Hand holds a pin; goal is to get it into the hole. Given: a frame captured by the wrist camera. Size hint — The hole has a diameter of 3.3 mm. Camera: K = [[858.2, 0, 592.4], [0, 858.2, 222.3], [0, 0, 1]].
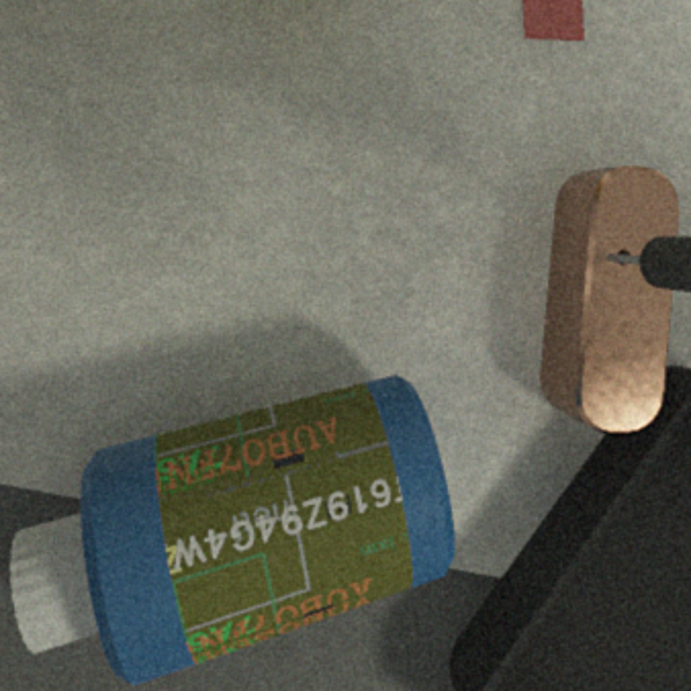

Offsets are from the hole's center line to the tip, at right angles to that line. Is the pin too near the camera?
Yes

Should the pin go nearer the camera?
No
